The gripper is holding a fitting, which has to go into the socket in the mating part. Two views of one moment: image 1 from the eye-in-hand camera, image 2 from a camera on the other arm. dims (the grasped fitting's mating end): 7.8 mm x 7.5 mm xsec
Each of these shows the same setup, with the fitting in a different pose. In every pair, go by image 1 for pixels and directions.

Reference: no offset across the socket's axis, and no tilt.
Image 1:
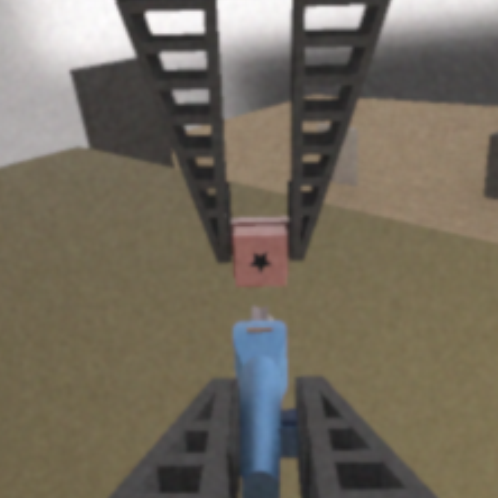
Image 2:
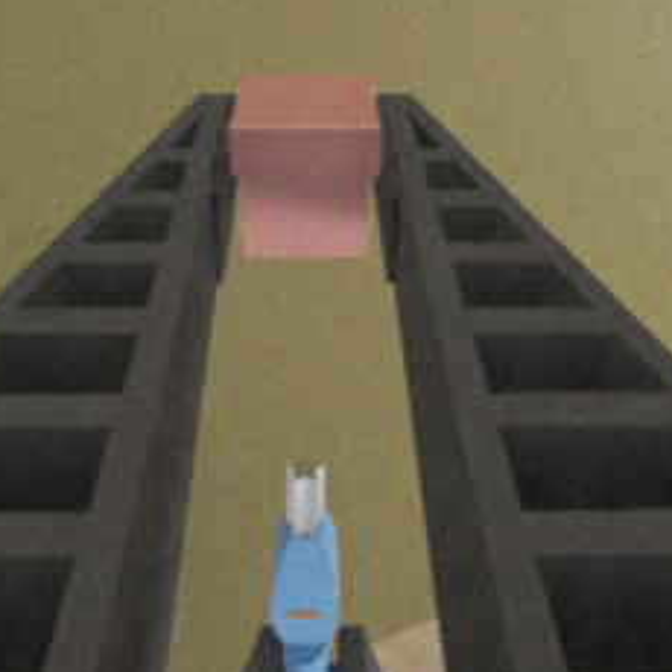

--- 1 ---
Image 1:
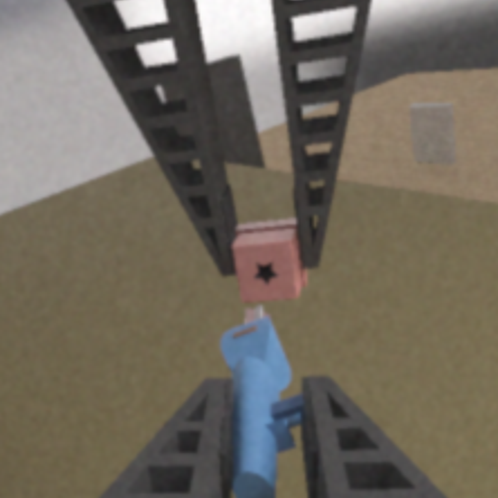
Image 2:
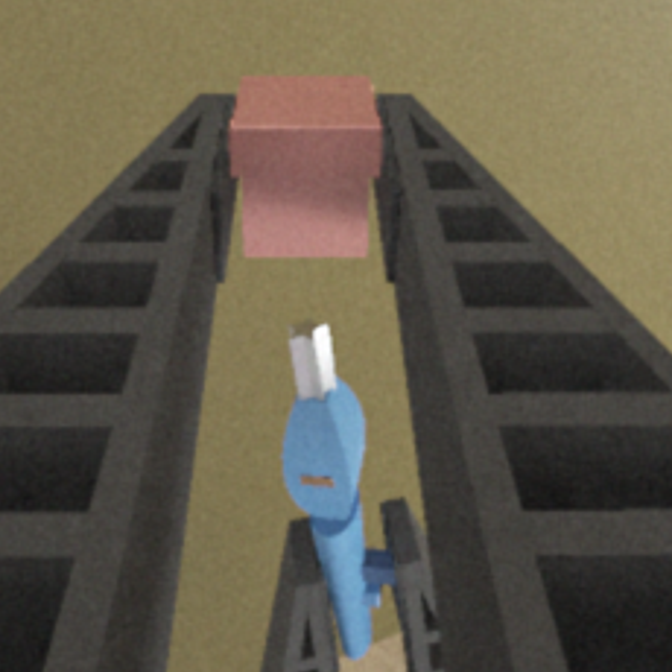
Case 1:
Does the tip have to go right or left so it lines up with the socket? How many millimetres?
left, 2 mm
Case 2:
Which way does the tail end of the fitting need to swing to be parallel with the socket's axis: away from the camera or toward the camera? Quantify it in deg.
away, 4°
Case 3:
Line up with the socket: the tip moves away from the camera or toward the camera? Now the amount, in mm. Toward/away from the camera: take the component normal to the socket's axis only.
toward, 4 mm
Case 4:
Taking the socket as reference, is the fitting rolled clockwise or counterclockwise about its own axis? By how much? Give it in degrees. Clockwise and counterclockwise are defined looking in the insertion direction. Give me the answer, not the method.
counterclockwise, 13°
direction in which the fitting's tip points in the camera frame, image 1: [0.01, -0.46, 0.89]
